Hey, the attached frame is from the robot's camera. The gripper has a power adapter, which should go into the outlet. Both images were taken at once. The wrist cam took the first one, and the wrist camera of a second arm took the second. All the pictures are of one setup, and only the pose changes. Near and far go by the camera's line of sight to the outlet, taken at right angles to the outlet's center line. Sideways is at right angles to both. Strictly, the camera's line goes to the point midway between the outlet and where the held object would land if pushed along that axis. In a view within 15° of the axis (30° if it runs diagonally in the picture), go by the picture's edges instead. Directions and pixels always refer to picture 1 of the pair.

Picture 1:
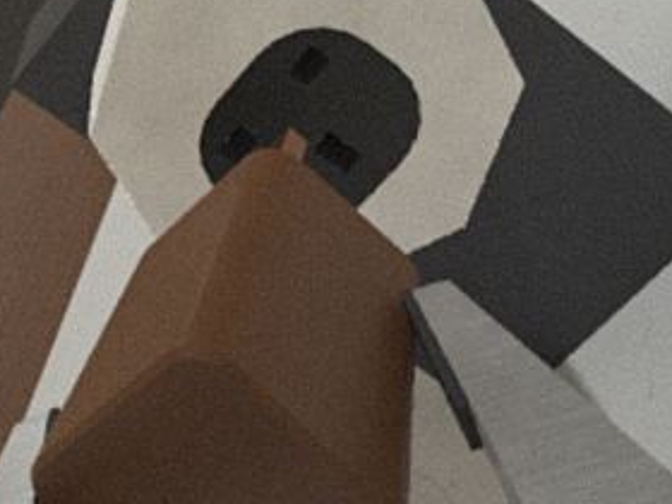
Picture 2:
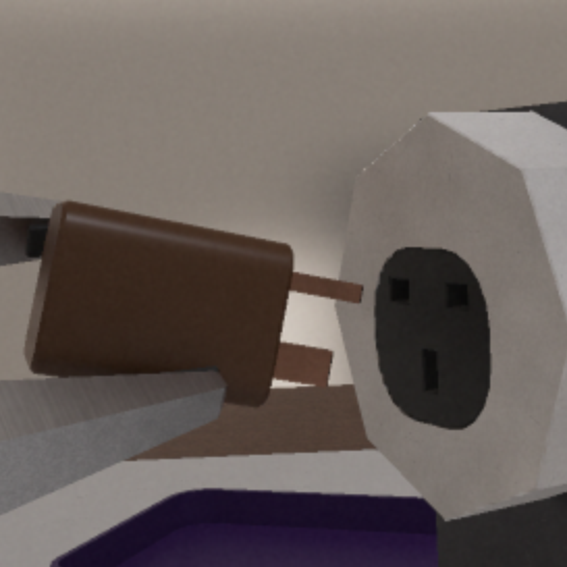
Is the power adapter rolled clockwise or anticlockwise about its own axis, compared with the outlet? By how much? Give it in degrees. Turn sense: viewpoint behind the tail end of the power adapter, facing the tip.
0°

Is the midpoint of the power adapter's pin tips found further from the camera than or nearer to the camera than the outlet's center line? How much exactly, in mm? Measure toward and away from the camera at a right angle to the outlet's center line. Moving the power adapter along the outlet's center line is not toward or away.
Further, 4 mm

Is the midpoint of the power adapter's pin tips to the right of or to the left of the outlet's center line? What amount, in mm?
Left, 9 mm

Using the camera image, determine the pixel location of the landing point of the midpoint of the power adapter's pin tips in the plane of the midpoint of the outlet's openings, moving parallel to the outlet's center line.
[272, 163]

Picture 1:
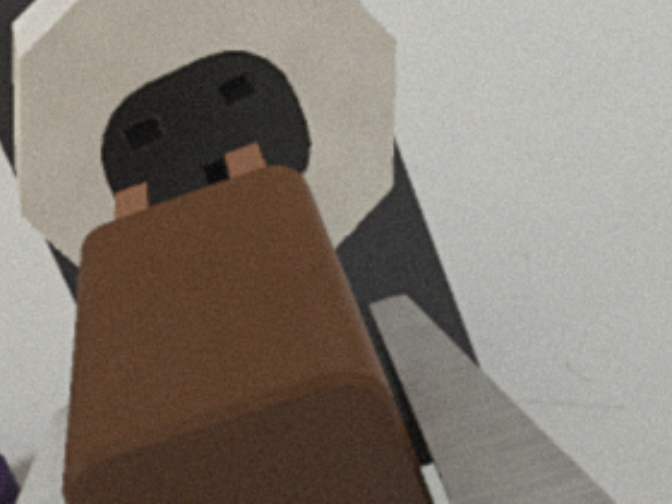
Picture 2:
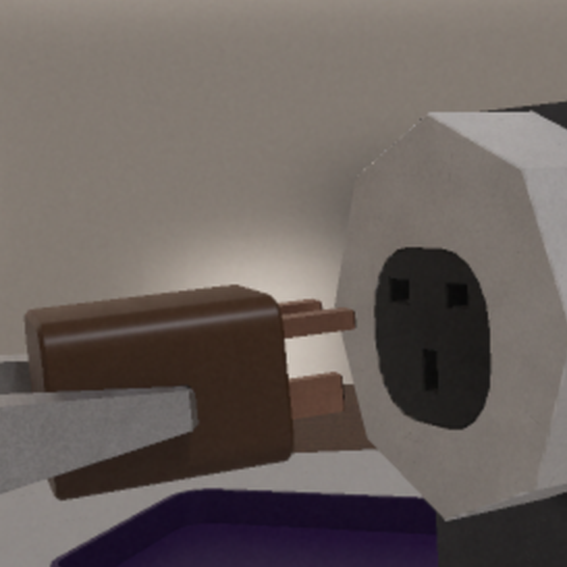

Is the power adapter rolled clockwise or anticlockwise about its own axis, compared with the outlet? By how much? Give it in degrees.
0°

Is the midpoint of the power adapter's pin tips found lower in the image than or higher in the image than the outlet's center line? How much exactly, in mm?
Lower, 5 mm

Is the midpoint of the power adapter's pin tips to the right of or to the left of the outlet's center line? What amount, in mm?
Left, 5 mm

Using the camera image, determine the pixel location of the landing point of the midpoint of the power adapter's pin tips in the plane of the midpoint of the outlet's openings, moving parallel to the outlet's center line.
[183, 176]

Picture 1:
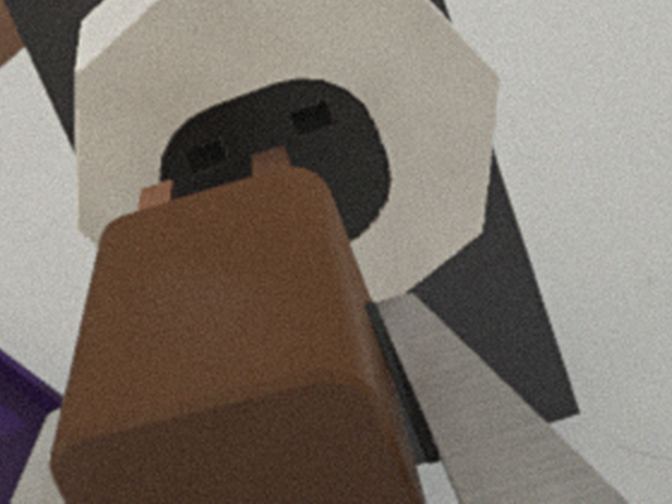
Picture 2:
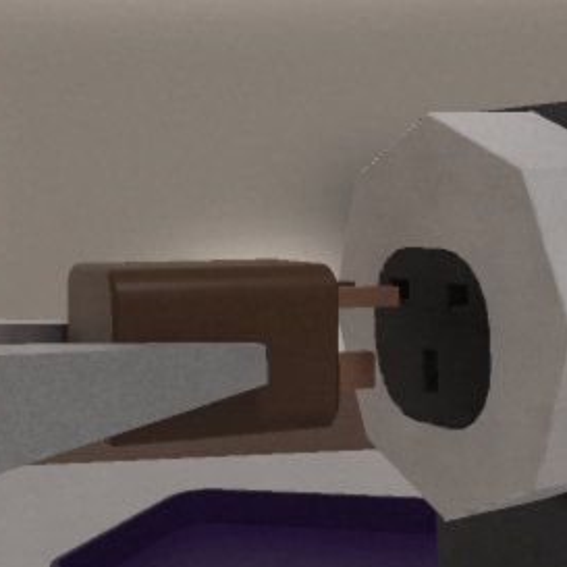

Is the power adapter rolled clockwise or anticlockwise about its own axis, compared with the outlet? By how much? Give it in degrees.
0°

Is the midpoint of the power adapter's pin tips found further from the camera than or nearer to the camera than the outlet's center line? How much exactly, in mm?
Further, 1 mm

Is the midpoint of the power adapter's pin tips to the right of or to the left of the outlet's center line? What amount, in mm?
Left, 10 mm

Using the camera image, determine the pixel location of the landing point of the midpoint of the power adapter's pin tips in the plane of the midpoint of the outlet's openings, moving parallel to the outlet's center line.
[227, 194]

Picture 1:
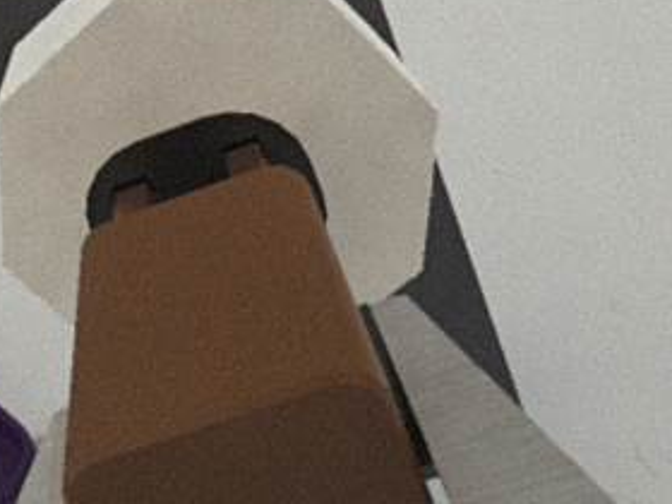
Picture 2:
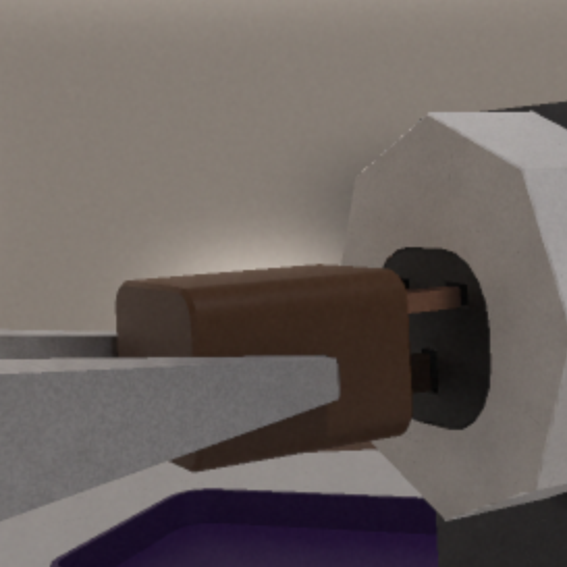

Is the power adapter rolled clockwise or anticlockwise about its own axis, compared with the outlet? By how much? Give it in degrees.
0°

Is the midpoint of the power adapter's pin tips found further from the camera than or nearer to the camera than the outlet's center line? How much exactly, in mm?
0 mm

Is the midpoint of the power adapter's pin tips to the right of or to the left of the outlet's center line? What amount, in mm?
0 mm

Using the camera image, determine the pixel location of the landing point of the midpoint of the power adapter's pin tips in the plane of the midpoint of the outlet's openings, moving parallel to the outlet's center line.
[206, 215]
